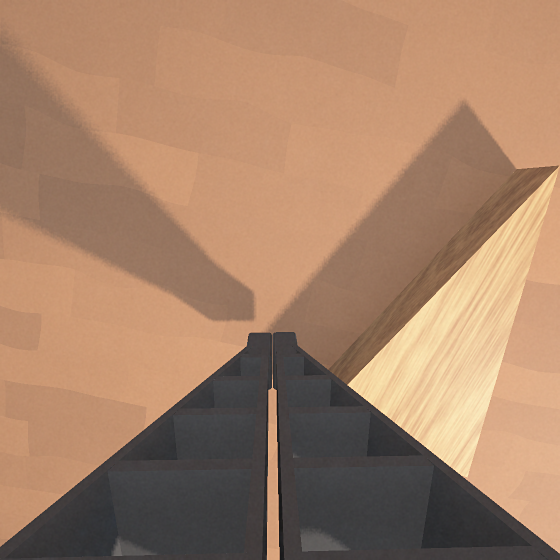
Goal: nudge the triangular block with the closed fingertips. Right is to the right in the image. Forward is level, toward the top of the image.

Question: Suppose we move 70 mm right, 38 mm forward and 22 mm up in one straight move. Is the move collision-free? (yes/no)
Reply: yes

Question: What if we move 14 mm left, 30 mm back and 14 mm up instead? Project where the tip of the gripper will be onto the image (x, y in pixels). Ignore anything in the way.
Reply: (231, 445)

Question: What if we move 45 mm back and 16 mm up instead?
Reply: (273, 485)

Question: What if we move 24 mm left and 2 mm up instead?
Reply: (203, 350)
